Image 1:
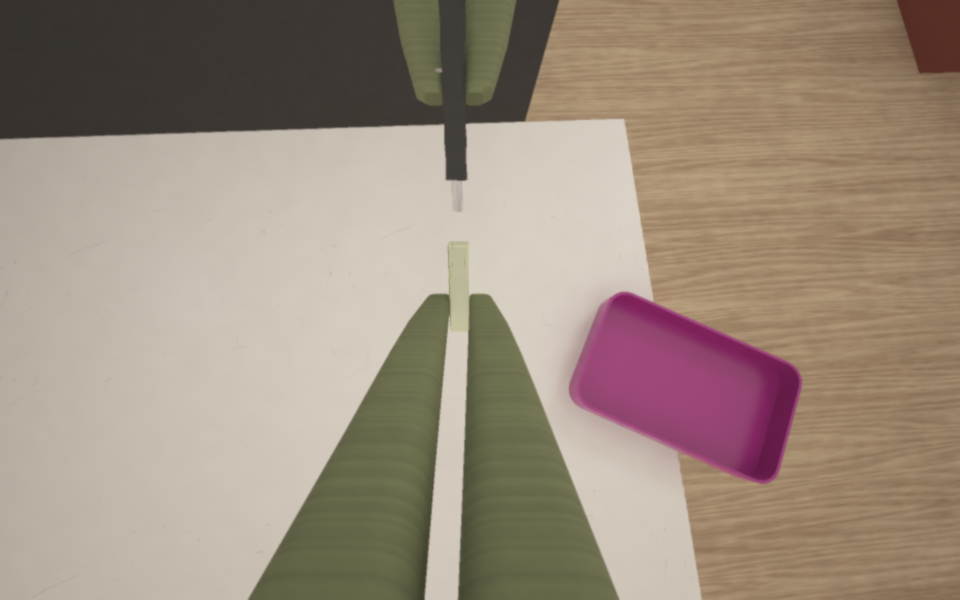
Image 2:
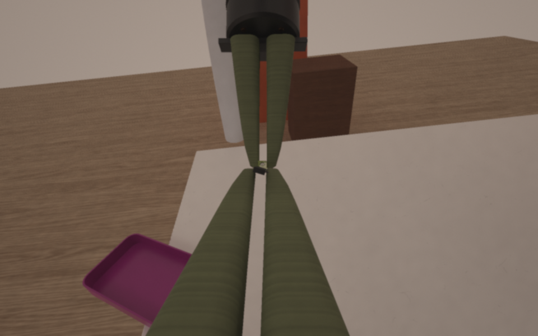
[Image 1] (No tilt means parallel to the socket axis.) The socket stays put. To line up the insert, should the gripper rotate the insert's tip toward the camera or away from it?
Rotate the tip 2° away from the camera.

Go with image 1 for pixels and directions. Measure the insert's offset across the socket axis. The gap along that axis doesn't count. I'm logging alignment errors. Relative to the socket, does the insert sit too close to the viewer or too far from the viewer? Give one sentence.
It sits too far from the viewer.

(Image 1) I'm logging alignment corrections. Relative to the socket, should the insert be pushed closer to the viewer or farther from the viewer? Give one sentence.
It should be pushed closer to the viewer.
